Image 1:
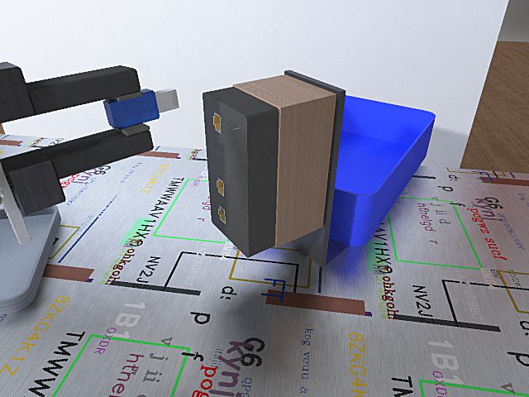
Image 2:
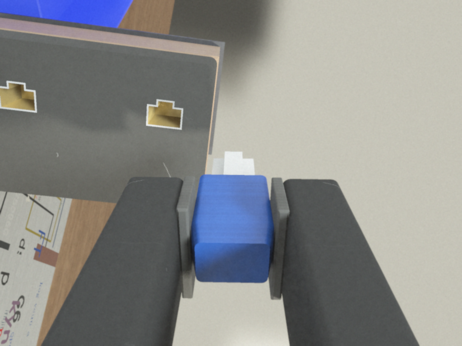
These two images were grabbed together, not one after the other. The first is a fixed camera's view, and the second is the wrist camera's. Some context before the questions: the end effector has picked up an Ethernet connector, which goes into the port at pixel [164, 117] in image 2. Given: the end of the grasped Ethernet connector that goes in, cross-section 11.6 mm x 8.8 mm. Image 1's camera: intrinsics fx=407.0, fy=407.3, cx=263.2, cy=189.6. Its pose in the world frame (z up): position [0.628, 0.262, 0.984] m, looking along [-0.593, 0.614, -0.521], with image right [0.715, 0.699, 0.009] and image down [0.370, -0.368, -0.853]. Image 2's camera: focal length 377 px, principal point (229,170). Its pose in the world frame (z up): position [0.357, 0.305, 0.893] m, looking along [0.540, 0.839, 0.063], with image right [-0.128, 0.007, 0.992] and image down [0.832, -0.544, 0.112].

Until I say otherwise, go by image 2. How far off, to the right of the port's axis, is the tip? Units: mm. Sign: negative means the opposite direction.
25.5
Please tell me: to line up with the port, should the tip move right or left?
Left
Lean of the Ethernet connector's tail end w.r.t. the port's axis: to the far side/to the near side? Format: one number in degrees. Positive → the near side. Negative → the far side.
-4
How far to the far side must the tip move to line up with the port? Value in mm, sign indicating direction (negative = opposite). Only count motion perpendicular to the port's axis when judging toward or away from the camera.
-1.7
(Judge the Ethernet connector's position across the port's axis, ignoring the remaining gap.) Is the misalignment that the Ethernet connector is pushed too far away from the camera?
Yes
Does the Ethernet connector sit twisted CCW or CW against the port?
It sits twisted 7° CCW.
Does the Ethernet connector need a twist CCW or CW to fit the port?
It needs a 7° twist CW.
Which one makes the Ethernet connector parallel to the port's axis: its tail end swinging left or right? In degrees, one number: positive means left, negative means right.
-1
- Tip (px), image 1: (175,97)
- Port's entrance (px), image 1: (217,122)
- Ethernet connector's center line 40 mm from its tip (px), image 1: (113,113)
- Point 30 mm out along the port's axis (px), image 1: (178,132)
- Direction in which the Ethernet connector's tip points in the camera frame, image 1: [0.77, -0.34, 0.54]
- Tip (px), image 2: (233,168)
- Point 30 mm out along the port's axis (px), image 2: (149,142)
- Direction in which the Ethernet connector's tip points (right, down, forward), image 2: [0.02, -0.45, 0.89]
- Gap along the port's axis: 31.2 mm
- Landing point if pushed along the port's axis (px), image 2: (231,136)
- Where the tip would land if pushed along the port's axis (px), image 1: (219,89)
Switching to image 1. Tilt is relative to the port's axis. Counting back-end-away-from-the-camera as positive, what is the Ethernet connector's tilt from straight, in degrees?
-4 degrees
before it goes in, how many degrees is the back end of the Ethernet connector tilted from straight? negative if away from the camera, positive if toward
+4°
